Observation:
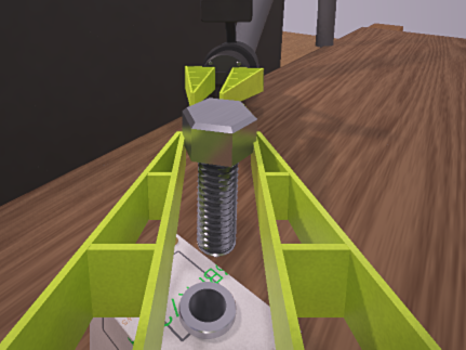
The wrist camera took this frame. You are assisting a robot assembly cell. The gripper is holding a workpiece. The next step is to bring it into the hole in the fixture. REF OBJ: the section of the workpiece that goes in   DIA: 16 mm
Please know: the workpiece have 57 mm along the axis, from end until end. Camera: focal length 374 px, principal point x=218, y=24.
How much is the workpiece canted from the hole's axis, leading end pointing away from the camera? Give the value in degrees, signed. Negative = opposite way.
4
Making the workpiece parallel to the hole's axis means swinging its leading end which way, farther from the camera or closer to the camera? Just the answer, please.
Closer
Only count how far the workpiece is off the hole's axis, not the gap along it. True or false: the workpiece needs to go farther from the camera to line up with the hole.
True
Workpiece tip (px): x=216, y=242
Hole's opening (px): x=207, y=304
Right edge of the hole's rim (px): x=226, y=305
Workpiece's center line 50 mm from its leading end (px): x=218, y=129
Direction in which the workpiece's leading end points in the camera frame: [-0.02, 0.98, 0.21]
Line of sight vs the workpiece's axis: 47°
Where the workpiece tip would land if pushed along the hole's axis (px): x=213, y=318
